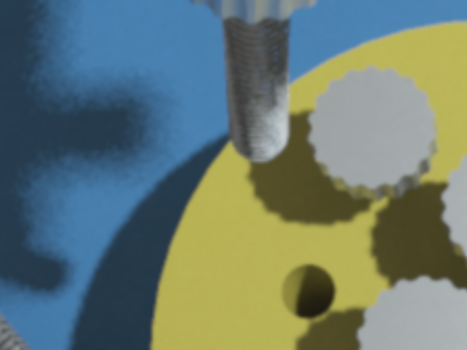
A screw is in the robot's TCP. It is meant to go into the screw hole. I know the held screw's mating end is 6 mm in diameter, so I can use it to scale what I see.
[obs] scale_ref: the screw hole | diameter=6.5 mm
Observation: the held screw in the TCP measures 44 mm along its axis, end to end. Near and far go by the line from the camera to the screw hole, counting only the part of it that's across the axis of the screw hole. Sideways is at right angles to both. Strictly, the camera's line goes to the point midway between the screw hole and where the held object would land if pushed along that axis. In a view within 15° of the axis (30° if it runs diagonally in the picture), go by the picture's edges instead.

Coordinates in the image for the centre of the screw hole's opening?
(308, 291)

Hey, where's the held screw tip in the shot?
(258, 135)

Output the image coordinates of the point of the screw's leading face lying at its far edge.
(244, 112)

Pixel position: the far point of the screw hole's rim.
(295, 268)

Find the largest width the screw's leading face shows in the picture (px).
57 px

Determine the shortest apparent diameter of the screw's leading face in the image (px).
53 px

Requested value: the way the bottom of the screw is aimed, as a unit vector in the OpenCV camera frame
[0.01, 0.51, 0.86]

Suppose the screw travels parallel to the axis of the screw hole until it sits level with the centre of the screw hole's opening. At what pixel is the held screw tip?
(306, 224)

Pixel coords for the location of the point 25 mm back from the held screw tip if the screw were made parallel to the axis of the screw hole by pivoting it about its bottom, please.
(209, 45)

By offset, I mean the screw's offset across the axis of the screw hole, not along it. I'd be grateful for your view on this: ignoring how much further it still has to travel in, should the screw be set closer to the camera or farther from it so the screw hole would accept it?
closer

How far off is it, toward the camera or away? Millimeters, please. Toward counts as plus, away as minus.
-7.2 mm

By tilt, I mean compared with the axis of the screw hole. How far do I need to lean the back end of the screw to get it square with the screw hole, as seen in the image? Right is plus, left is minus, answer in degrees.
-10°

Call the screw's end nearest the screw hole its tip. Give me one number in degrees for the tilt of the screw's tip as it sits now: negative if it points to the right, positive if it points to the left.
+10°
